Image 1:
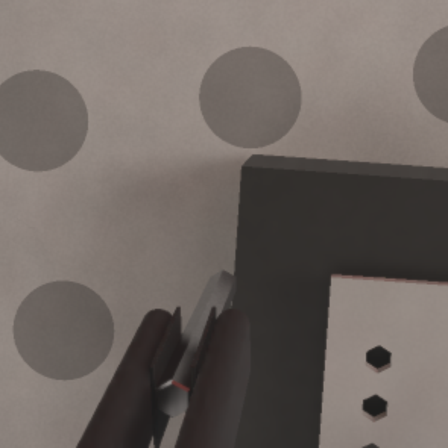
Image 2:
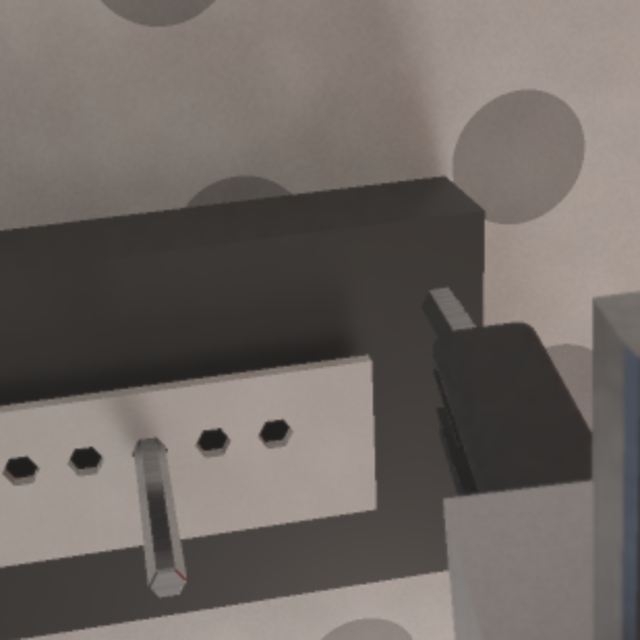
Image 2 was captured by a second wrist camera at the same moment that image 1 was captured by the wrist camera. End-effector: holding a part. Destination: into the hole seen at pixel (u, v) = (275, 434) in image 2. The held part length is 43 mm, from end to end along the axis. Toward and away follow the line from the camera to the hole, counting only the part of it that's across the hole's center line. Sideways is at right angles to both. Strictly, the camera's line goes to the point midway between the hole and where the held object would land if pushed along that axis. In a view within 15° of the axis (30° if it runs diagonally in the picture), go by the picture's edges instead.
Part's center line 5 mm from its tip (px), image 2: (448,317)
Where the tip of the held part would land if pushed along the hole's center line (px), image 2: (394,247)
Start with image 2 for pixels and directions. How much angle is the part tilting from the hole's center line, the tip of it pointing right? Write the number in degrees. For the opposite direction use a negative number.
4
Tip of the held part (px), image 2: (439,303)
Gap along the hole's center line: 2.4 cm
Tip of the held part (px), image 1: (223,282)
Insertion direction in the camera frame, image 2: [-0.15, -0.43, 0.89]
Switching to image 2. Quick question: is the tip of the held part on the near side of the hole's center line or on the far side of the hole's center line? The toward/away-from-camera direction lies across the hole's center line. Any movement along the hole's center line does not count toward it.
Near side
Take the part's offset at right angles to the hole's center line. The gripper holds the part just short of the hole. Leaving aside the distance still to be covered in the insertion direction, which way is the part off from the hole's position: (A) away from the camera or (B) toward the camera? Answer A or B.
B
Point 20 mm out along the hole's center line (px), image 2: (297,497)
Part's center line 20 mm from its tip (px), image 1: (203,327)
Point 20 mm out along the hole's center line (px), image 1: (382,399)
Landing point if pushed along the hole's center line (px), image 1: (240,251)
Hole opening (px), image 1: (378,359)
